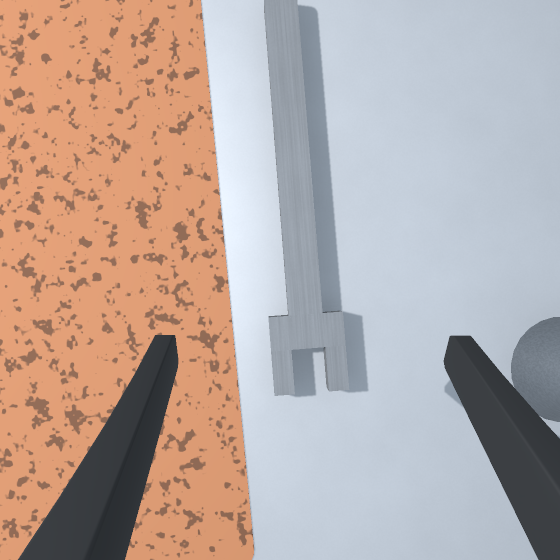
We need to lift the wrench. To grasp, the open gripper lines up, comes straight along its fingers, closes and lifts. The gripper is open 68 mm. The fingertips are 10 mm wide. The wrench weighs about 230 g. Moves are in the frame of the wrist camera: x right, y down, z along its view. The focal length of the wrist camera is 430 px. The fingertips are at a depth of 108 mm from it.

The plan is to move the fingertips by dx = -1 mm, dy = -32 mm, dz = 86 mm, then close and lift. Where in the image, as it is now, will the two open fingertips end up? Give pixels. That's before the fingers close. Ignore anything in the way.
[220, 247] and [371, 248]

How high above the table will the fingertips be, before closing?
9 mm

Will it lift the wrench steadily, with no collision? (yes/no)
yes
